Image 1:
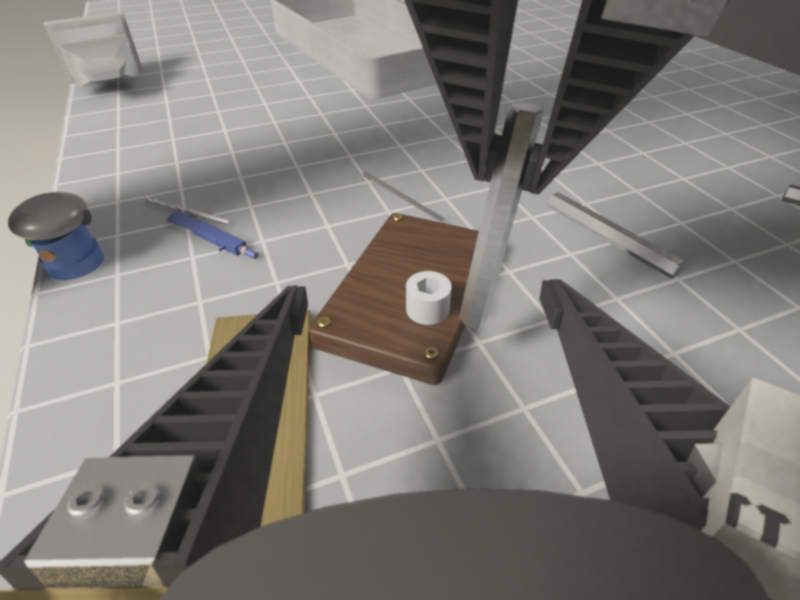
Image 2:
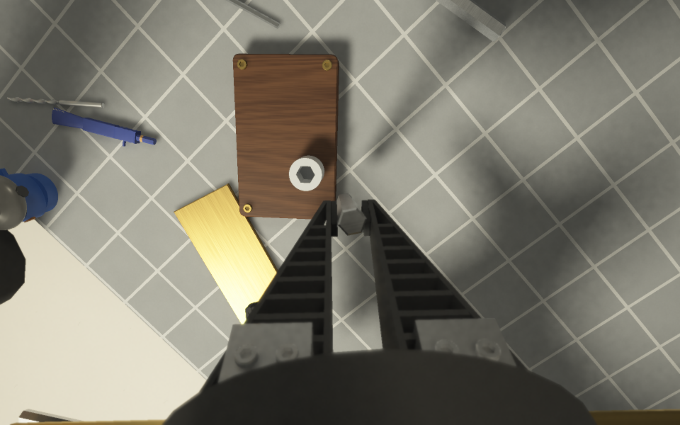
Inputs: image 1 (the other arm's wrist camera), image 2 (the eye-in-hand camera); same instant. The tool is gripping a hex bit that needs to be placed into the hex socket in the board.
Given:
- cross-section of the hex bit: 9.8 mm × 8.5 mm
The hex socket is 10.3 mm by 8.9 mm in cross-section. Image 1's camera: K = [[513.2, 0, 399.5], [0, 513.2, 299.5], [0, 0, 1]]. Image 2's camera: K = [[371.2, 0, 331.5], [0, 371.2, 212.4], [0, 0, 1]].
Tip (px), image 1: (472, 320)
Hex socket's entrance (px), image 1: (428, 285)
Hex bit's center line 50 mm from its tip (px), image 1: (504, 194)
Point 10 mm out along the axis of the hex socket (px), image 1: (429, 266)
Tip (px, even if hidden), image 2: (345, 201)
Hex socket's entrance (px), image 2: (305, 174)
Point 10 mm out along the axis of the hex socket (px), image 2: (302, 177)
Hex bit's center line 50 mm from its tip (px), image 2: (348, 212)
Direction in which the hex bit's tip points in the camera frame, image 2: [0.00, -0.12, 0.99]
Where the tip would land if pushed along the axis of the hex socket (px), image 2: (345, 200)
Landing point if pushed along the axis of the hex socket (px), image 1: (472, 322)
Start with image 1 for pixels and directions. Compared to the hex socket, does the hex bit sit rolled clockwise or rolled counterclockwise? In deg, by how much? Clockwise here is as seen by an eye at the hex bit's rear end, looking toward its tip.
Counterclockwise, 13.5°
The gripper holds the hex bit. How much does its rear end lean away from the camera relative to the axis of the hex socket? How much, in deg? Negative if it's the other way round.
6.4
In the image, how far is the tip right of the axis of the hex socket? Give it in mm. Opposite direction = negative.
17
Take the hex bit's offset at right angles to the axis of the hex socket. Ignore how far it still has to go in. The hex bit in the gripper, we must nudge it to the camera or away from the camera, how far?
Away from the camera, 18 mm.
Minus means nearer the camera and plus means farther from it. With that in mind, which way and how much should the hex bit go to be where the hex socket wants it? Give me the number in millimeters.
+18 mm
